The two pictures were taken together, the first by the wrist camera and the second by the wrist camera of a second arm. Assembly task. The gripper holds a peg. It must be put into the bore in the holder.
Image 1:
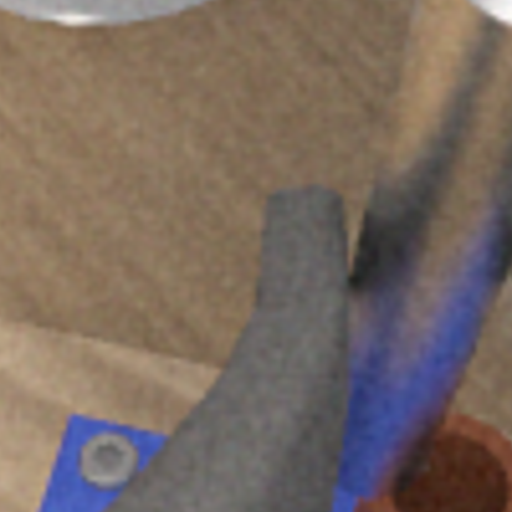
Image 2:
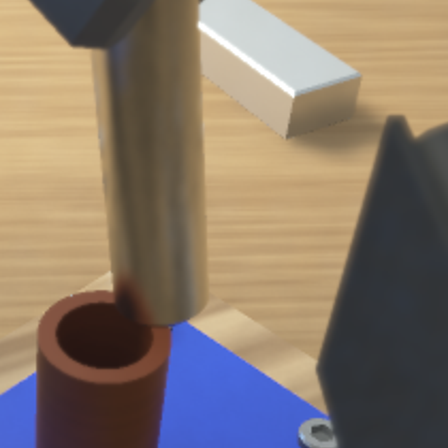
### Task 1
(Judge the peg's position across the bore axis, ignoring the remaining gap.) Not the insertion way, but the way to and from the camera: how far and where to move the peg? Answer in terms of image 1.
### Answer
1 mm closer to the camera
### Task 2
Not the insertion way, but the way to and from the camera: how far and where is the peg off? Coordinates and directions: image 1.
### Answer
1 mm too far from the camera
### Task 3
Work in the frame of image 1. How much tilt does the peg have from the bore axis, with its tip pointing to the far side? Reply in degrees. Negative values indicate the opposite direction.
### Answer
10
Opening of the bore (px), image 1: (448, 485)
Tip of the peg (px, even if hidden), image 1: (370, 444)
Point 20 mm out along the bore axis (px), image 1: (492, 360)
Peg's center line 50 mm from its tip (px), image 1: (459, 175)
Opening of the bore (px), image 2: (104, 334)
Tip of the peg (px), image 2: (161, 305)
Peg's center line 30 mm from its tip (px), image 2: (145, 48)
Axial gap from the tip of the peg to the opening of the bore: 1 mm
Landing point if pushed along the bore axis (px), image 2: (161, 311)
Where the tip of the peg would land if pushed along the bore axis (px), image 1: (368, 449)
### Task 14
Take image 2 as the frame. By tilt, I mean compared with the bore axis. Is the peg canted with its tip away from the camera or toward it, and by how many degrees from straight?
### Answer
Tip toward the camera, 6°
